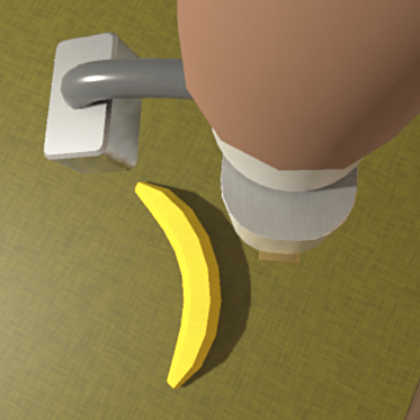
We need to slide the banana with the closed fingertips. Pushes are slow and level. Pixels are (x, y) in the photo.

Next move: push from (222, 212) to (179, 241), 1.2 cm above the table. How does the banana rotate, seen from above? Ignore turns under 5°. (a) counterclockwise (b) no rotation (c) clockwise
a

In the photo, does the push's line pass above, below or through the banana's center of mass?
Above it

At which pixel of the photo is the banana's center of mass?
(189, 274)

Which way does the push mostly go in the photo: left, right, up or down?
left
